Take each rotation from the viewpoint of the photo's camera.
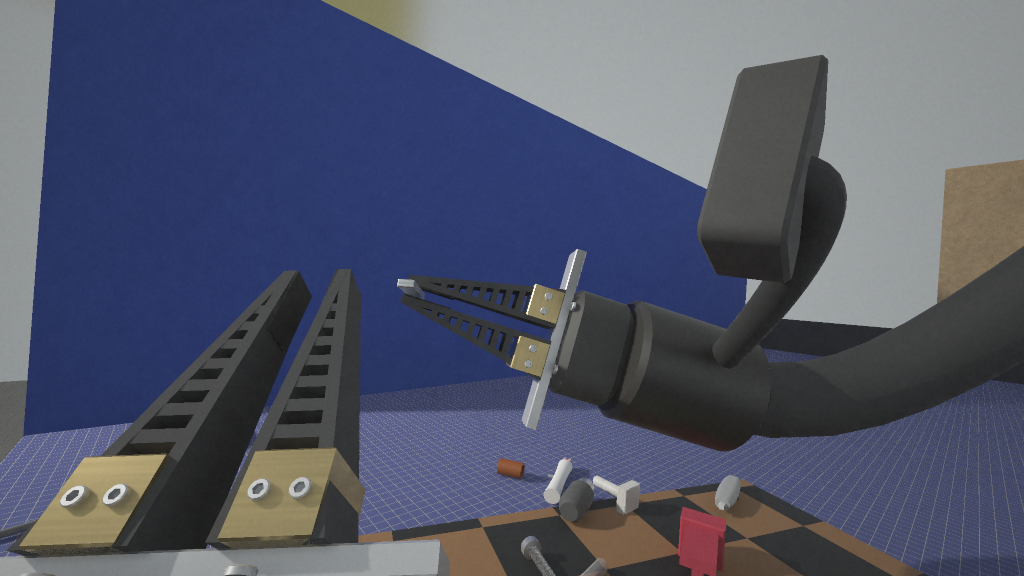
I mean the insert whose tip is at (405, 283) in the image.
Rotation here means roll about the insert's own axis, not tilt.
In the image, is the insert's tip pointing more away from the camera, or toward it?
toward
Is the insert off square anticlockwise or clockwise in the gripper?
anticlockwise
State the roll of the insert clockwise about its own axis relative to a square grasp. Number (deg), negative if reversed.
-14
